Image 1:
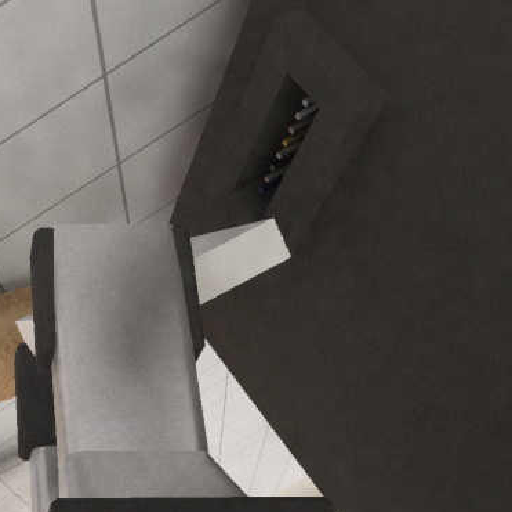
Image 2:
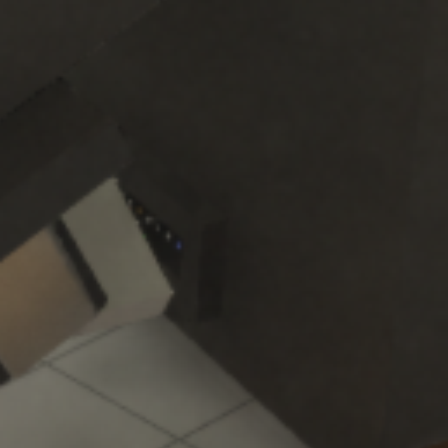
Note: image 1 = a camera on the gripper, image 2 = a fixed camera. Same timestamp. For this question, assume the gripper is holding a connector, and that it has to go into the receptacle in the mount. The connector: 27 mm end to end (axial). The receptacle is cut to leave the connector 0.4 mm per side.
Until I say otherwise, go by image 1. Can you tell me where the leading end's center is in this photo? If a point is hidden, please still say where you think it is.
x=233, y=246
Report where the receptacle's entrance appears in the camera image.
x=271, y=154
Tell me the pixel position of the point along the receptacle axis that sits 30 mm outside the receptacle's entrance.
x=62, y=259
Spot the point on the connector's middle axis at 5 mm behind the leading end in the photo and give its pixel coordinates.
x=200, y=263
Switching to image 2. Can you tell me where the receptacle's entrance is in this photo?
x=133, y=217
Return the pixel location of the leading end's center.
x=129, y=227
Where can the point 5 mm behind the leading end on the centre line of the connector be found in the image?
x=94, y=236
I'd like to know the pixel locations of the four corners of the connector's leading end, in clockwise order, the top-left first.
x=96, y=142, x=175, y=292, x=163, y=313, x=86, y=165
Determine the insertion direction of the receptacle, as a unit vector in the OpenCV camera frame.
[0.82, -0.22, 0.53]
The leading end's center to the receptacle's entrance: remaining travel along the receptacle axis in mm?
6 mm
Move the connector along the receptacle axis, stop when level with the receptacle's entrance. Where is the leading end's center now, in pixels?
x=173, y=216
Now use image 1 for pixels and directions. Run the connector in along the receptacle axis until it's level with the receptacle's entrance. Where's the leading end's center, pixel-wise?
x=273, y=226
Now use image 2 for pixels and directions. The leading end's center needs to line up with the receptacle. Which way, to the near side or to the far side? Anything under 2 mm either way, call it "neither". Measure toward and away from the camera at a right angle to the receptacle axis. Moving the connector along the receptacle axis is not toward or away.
Far side
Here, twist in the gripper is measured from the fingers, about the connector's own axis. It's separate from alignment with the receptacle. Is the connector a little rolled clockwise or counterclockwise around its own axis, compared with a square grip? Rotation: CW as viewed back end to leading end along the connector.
Clockwise
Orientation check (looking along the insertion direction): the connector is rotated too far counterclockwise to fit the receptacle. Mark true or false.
False
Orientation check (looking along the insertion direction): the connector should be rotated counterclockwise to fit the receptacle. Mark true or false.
True
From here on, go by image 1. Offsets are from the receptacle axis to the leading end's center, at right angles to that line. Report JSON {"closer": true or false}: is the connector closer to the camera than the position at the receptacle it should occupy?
{"closer": false}
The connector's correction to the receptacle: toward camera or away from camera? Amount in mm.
Toward camera, 7 mm.
